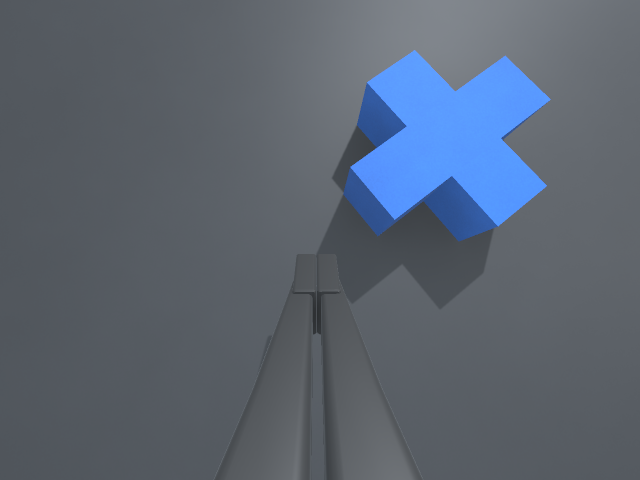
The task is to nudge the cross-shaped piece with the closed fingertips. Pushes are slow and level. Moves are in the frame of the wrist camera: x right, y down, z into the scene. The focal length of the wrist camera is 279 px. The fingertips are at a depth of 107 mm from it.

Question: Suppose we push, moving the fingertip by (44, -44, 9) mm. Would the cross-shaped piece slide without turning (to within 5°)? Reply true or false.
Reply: true
